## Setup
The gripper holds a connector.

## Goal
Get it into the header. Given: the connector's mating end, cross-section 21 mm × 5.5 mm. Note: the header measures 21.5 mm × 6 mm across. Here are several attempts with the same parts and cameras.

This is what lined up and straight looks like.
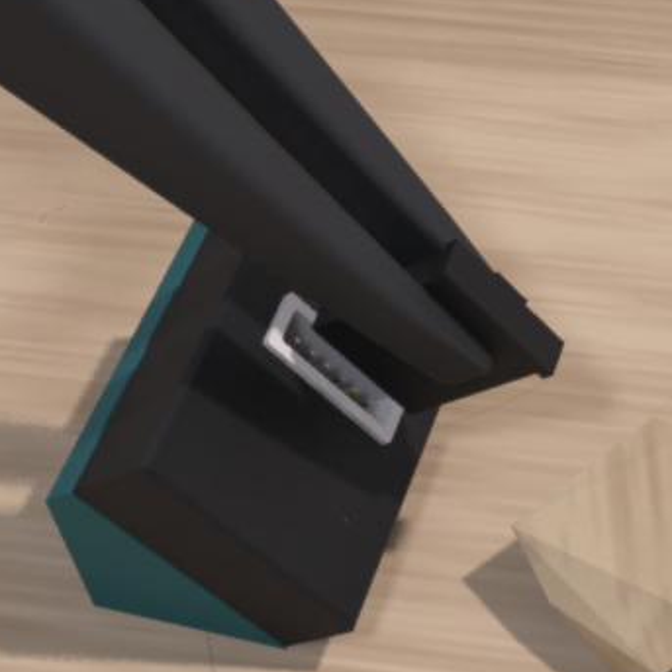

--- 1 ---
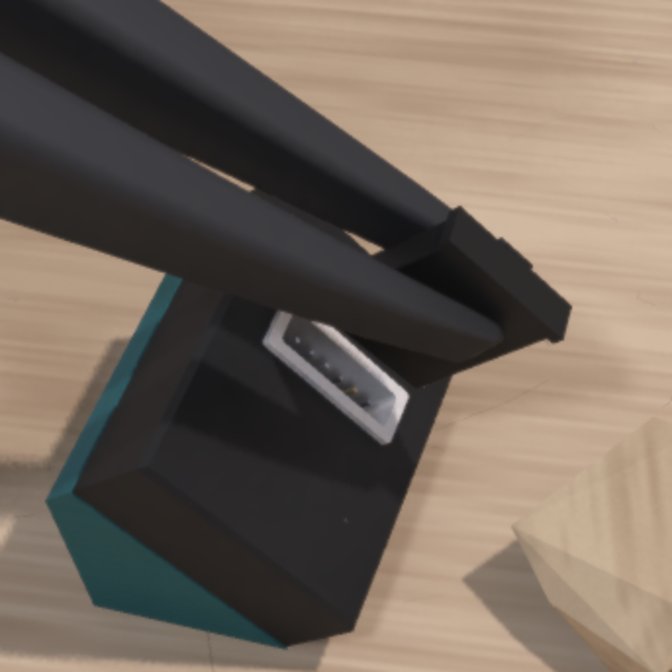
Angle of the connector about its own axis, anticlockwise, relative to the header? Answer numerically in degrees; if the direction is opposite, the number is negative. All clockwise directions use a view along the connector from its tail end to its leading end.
3

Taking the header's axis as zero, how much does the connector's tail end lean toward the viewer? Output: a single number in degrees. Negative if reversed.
-2

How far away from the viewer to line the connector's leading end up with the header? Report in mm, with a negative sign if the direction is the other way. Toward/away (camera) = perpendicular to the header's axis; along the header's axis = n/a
2.2

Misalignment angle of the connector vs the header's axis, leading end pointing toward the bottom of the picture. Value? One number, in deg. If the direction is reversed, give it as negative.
2

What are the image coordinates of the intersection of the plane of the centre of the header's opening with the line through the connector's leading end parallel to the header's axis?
(322, 352)

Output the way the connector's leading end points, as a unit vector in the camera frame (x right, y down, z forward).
[-0.76, 0.25, 0.60]

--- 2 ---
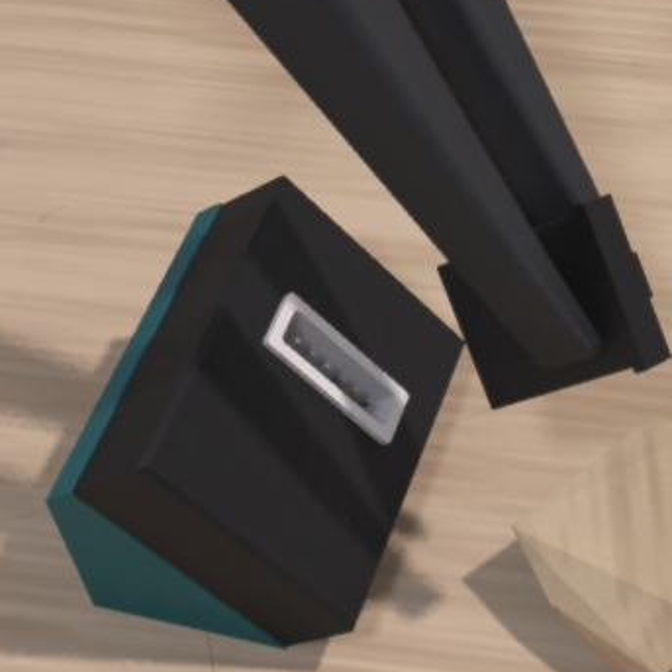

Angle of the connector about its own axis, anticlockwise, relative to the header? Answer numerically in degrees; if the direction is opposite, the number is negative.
-35

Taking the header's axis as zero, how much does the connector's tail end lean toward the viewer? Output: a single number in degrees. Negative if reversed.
1

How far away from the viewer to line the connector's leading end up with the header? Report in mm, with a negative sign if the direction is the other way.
-0.8

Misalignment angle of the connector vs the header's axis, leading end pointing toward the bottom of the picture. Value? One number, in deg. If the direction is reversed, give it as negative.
-1

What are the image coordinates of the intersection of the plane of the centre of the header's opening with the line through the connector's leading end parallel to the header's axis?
(349, 379)

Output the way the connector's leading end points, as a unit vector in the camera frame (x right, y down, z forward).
[-0.75, 0.20, 0.63]

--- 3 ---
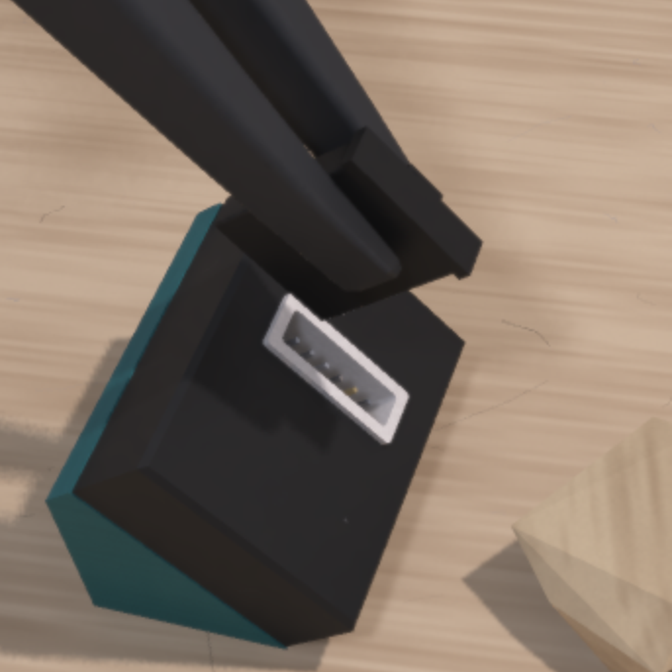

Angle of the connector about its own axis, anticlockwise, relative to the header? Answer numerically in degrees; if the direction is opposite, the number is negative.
1

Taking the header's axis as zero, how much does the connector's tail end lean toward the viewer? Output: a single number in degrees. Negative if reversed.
-1

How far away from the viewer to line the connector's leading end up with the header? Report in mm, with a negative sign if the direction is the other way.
12.7

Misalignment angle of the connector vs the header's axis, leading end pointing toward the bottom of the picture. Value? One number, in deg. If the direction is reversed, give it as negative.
-1

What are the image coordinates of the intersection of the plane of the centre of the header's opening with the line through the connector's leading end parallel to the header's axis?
(231, 280)

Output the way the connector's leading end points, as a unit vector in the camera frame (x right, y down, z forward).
[-0.77, 0.20, 0.60]

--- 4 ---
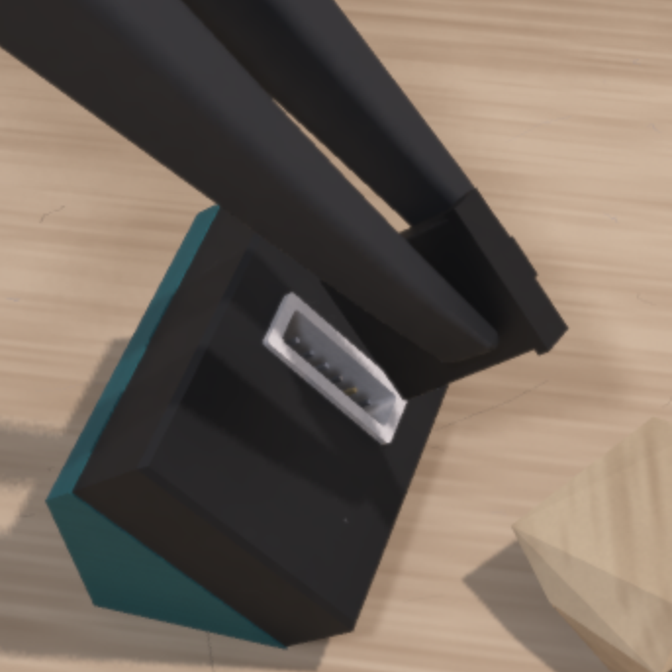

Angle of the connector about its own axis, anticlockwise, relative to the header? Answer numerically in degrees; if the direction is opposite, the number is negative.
-19

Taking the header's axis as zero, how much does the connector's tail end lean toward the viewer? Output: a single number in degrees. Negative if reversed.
-1

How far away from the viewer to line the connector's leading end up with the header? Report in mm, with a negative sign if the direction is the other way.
3.4

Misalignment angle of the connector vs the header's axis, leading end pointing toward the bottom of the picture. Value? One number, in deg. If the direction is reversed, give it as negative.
2

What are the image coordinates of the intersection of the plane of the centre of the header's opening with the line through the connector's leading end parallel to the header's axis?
(316, 353)

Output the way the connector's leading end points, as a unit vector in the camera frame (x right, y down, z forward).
[-0.75, 0.25, 0.61]

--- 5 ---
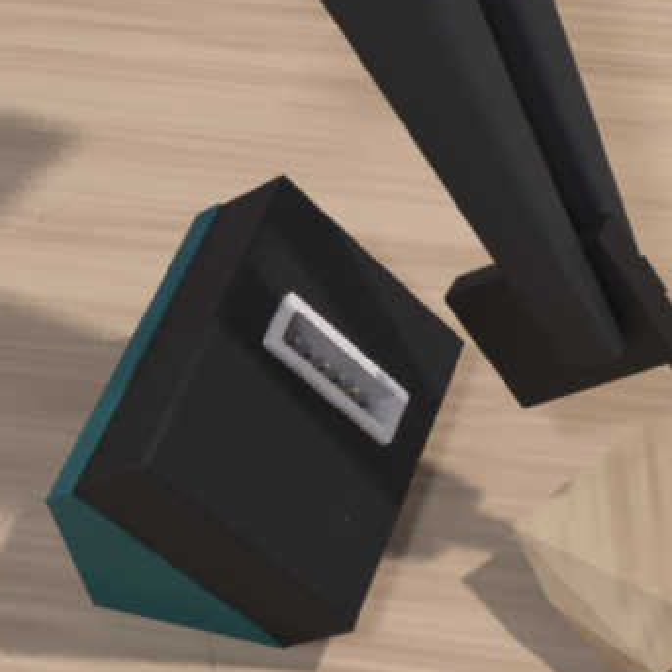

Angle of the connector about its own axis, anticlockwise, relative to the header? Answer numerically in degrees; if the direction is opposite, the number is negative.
-11

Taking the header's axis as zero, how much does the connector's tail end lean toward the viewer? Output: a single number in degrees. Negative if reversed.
-5

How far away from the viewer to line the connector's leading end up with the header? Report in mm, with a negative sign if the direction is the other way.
-8.7

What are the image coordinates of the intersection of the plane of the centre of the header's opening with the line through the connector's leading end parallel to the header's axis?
(389, 379)

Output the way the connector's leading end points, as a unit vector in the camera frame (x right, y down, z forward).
[-0.80, 0.23, 0.55]

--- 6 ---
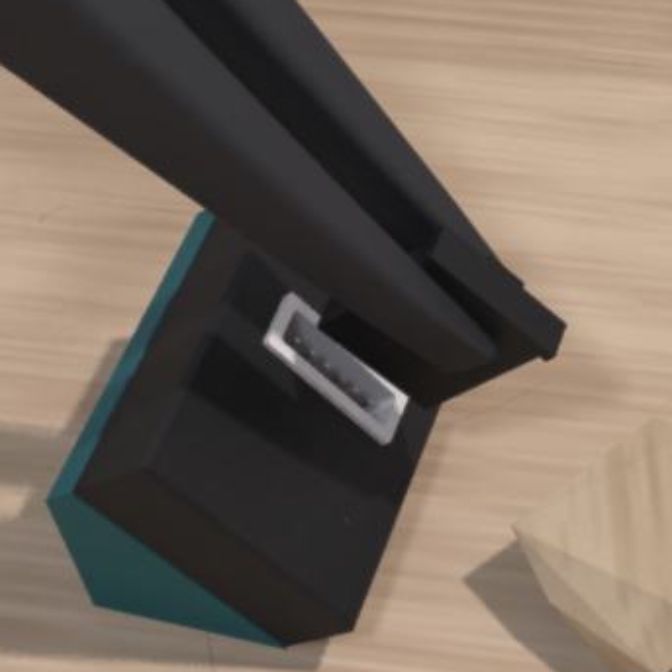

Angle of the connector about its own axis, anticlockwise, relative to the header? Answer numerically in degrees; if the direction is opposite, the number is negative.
0

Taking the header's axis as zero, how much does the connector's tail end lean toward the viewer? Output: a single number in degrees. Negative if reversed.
4

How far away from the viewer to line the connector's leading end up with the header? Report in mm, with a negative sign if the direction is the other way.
-0.1

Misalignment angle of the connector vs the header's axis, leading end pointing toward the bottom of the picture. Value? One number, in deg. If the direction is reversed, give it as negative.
5

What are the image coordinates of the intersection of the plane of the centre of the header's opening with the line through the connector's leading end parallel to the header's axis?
(341, 369)

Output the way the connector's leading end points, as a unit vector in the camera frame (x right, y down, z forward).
[-0.68, 0.27, 0.68]

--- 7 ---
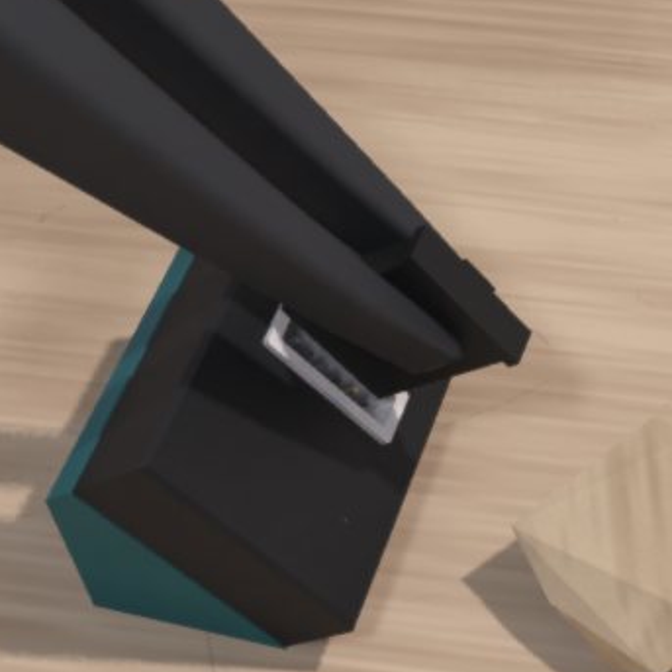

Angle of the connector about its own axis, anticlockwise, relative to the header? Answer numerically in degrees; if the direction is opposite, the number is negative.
-1

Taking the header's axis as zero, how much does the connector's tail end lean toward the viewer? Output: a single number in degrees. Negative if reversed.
0

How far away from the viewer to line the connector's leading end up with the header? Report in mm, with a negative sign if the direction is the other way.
1.1

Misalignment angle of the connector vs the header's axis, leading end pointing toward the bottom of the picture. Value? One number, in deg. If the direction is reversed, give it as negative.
-1

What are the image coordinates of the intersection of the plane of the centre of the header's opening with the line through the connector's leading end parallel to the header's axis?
(326, 346)

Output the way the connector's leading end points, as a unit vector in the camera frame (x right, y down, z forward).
[-0.76, 0.19, 0.62]
